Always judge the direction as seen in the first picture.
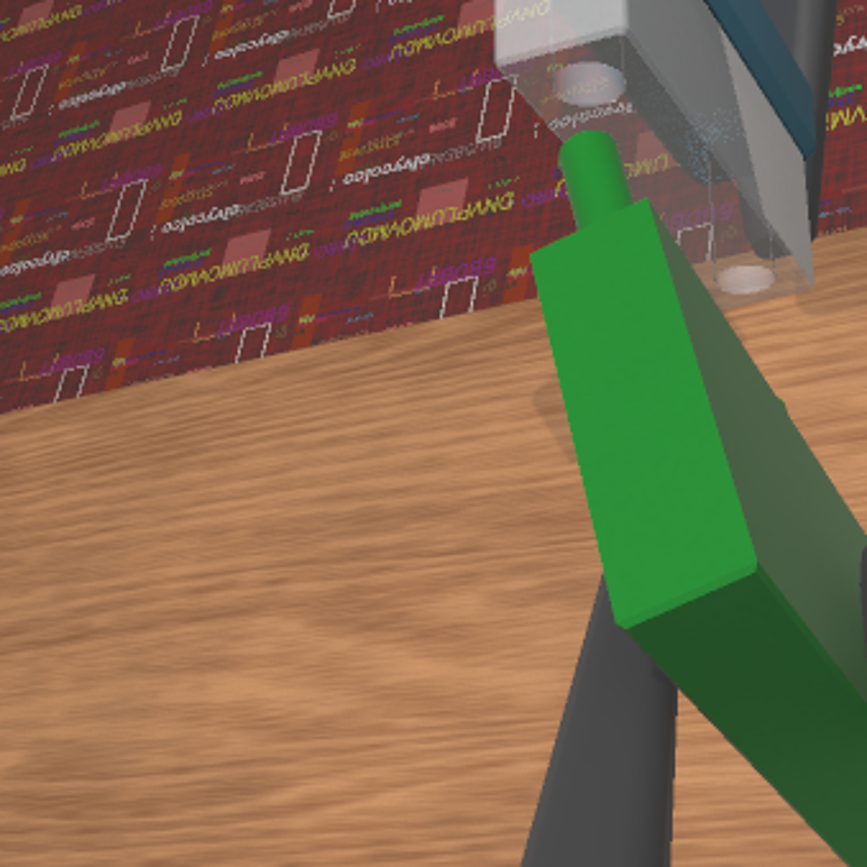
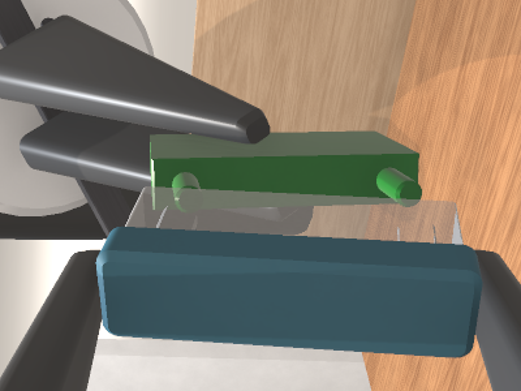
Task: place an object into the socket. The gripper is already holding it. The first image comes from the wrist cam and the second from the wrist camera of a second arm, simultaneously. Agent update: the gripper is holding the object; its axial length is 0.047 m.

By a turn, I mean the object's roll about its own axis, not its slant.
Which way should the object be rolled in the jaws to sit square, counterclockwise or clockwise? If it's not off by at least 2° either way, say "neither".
Clockwise
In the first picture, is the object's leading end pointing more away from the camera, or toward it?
Away
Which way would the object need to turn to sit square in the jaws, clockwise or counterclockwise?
Clockwise
